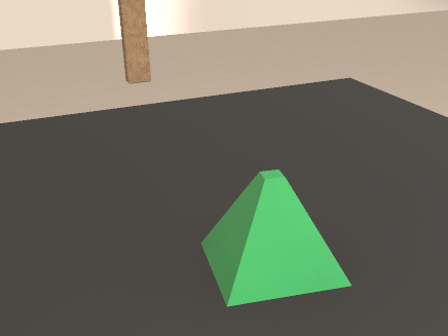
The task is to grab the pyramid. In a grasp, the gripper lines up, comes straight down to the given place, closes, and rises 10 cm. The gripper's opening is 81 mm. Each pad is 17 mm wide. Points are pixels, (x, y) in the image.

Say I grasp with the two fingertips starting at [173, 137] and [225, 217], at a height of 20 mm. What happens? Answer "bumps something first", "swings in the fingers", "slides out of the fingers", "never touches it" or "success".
bumps something first
